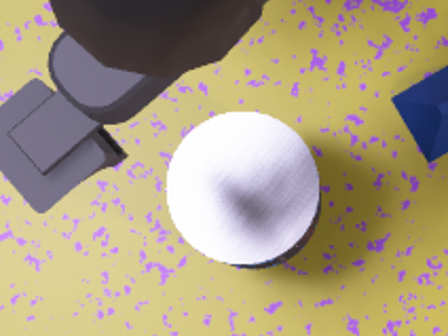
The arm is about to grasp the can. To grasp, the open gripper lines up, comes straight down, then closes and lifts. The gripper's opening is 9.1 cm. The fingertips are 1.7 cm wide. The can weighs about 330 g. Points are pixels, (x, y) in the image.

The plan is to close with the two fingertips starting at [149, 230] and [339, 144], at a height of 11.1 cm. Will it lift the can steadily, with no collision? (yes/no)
yes
